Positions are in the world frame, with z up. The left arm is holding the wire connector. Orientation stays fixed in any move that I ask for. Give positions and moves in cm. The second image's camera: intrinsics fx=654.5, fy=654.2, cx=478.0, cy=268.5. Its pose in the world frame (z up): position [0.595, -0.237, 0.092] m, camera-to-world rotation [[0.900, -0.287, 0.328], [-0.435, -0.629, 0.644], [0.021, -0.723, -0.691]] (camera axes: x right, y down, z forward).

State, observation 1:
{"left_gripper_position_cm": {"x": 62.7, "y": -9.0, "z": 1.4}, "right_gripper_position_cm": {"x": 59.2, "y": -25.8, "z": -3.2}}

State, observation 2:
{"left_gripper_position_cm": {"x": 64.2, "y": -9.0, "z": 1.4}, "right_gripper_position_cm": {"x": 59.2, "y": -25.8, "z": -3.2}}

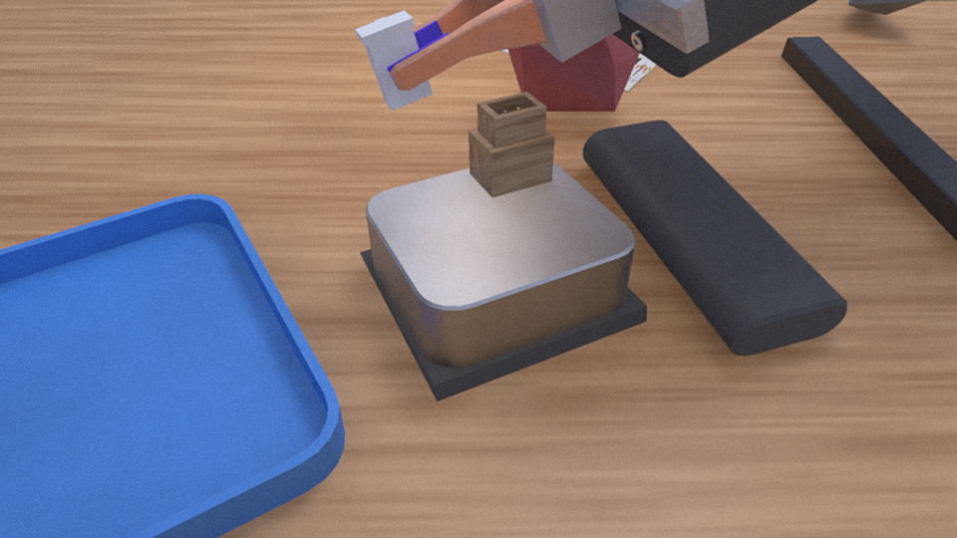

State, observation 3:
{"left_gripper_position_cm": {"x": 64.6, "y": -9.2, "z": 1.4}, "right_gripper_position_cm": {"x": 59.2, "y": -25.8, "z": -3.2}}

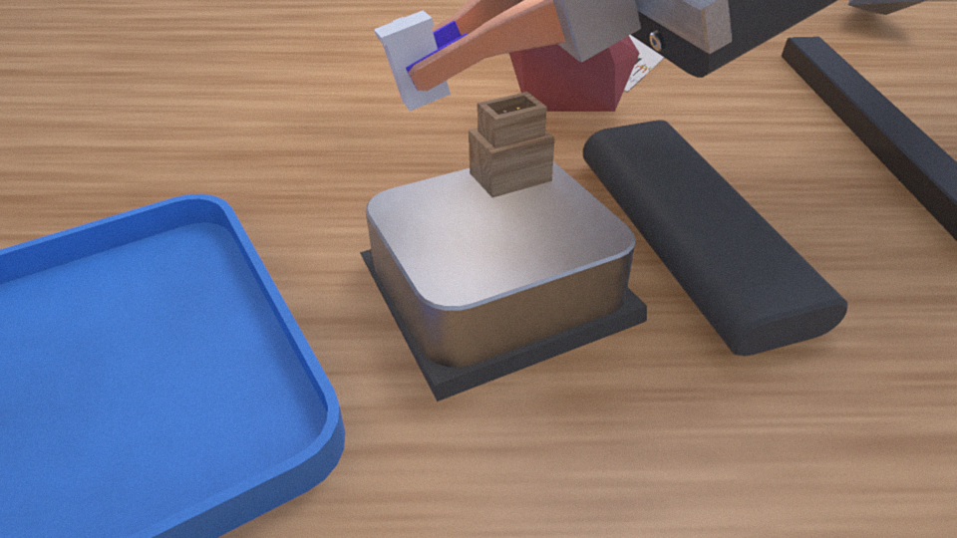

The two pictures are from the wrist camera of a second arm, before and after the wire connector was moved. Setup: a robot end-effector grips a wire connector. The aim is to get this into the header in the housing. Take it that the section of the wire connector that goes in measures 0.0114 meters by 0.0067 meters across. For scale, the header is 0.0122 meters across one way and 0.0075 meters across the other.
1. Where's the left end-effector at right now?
{"x": 64.6, "y": -9.2, "z": 1.4}

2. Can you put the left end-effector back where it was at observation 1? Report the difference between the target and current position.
{"x": -1.9, "y": 0.2, "z": 0.0}

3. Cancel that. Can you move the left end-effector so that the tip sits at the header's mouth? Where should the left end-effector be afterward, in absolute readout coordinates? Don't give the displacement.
{"x": 67.2, "y": -9.1, "z": 0.6}

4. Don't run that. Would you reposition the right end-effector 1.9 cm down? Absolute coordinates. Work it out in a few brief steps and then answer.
Now at {"x": 59.2, "y": -25.8, "z": -3.2}
Move by {"x": 0.0, "y": 0.0, "z": -1.9}
x: 59.2 + 0.0 = 59.2
y: -25.8 + 0.0 = -25.8
z: -3.2 - 1.9 = -5.1
=> {"x": 59.2, "y": -25.8, "z": -5.1}
